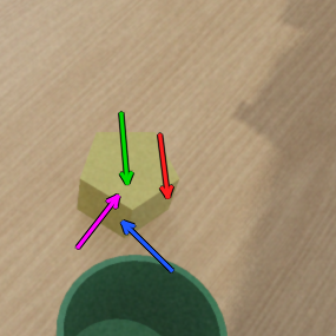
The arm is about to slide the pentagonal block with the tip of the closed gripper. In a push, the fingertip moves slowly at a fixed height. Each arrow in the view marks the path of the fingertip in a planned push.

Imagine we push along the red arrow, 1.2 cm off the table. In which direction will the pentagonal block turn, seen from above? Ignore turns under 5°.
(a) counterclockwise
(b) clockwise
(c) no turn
b
